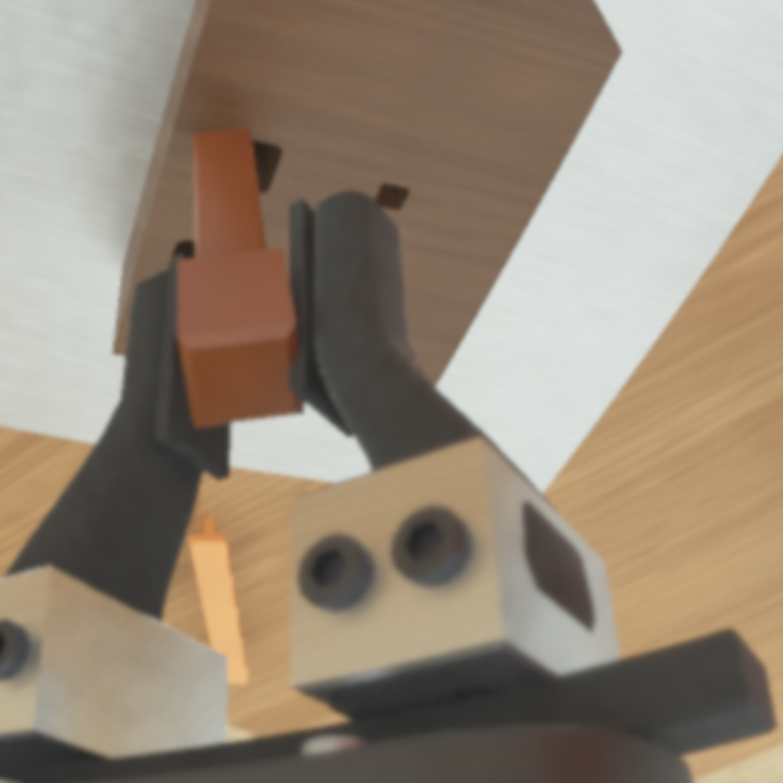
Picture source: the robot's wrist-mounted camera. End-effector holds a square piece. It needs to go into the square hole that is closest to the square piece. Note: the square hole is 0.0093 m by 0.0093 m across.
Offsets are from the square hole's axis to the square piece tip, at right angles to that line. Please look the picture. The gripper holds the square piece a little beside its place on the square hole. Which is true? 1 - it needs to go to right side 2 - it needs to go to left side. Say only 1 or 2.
1
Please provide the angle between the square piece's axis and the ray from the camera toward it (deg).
25
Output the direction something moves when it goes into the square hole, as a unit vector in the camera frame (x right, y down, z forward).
[-0.05, -0.65, 0.76]
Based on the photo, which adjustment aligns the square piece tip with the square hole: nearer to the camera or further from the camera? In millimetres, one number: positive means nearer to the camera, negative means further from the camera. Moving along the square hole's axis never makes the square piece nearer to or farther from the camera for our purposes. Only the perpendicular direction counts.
-3
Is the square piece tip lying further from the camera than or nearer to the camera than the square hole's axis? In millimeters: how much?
3 mm nearer
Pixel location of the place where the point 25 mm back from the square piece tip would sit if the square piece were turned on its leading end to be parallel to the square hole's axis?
[221, 275]
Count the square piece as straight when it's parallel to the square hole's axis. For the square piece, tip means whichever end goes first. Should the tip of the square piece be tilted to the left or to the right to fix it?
The tip should be tilted to the right.
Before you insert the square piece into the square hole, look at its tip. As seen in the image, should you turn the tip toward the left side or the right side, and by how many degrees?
The right side, 3 degrees
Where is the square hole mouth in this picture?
[245, 164]
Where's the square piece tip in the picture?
[224, 156]
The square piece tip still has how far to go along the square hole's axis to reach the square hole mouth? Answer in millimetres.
2 mm
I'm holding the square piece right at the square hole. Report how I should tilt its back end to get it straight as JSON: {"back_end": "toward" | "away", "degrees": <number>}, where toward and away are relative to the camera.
{"back_end": "away", "degrees": 12}
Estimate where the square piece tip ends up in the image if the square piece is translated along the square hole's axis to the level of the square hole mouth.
[224, 150]
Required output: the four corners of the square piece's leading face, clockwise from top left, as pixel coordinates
[192, 134], [249, 127], [255, 179], [199, 185]
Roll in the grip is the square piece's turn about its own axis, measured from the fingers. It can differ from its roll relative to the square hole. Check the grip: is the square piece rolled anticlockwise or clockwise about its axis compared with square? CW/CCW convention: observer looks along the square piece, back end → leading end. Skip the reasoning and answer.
clockwise
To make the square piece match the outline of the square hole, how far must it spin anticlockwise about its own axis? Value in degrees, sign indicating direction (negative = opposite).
-21
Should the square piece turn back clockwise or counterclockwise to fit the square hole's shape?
clockwise
